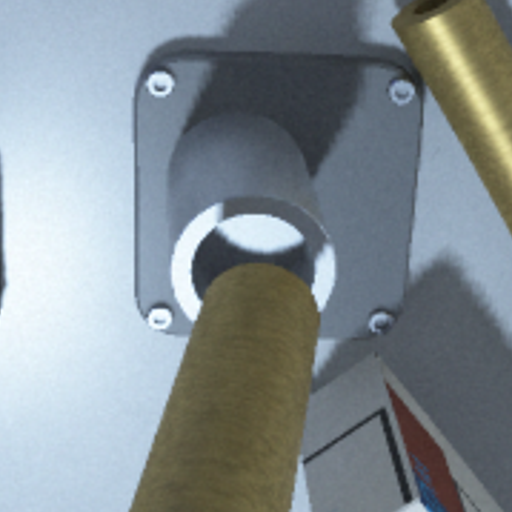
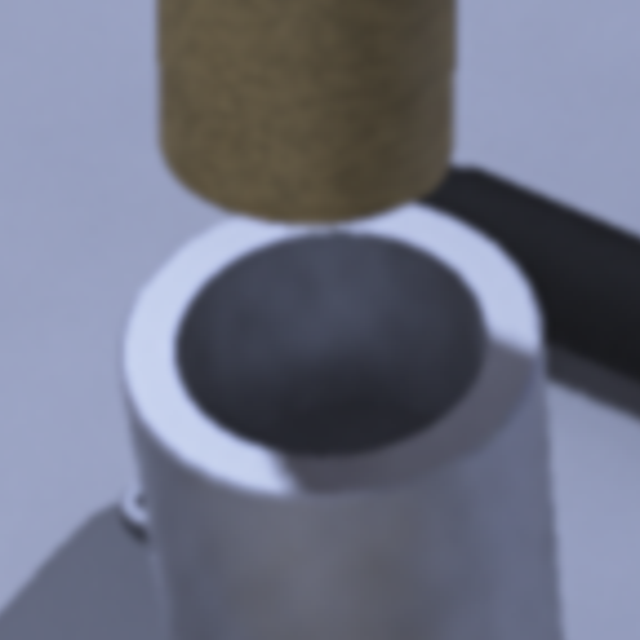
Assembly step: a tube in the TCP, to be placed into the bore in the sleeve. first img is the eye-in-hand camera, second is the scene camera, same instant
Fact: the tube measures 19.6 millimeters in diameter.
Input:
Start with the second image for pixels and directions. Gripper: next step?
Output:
Tilt the tube's back end 6° left and 8° toward the camera, pivoting on its tip. Then push it straight in.
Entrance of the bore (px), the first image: (253, 271)
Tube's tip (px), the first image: (260, 317)
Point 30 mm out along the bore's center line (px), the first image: (265, 347)
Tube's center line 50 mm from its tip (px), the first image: (219, 481)
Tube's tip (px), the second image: (306, 140)
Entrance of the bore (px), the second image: (330, 341)
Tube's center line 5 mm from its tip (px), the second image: (307, 77)
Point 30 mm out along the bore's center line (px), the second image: (291, 18)
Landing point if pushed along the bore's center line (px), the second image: (331, 340)
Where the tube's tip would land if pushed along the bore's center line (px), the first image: (252, 272)

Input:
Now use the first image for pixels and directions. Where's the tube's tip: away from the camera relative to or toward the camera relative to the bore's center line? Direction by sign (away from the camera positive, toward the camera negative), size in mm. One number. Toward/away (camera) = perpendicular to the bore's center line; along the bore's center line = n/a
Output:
0

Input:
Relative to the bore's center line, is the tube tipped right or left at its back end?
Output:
Left

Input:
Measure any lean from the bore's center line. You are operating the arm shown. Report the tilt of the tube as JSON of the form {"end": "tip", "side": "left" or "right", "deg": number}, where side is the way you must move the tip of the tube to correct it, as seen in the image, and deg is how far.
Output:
{"end": "tip", "side": "left", "deg": 10}
